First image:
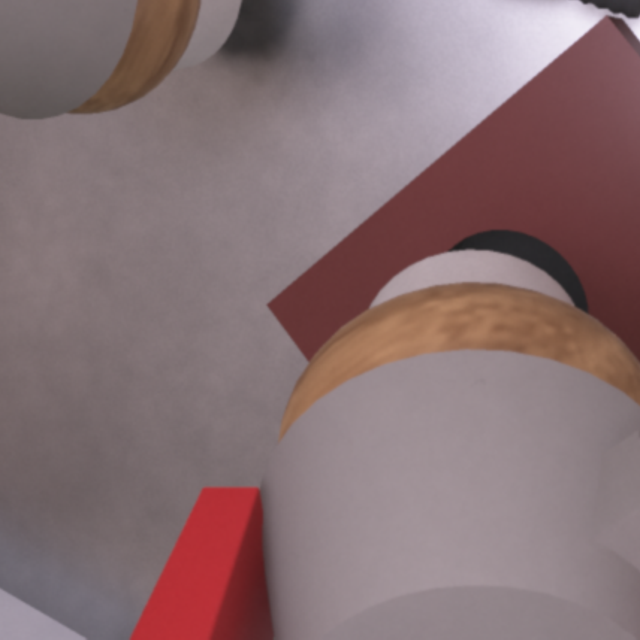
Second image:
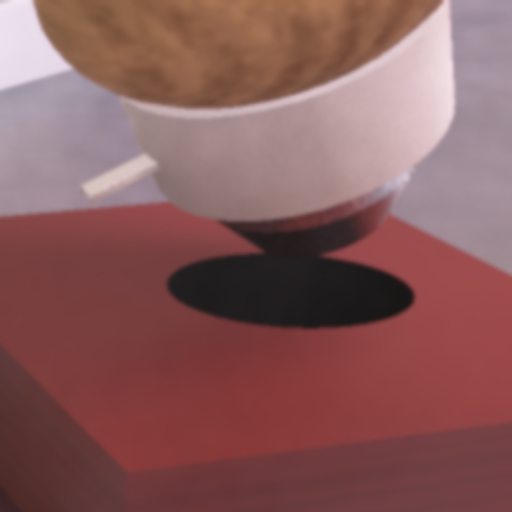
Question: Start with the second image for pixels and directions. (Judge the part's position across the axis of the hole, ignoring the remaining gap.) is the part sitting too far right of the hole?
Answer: yes
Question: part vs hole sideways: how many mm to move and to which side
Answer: 3 mm, left
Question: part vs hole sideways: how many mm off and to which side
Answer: 3 mm, right
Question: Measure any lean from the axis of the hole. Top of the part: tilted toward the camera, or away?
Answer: Toward
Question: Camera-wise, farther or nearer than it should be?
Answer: Farther
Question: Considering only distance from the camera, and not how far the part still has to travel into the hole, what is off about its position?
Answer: It is too far from the camera
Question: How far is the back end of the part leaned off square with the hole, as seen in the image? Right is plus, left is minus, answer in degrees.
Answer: -16°
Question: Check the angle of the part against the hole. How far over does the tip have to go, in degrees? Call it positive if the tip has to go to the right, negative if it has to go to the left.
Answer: -16°
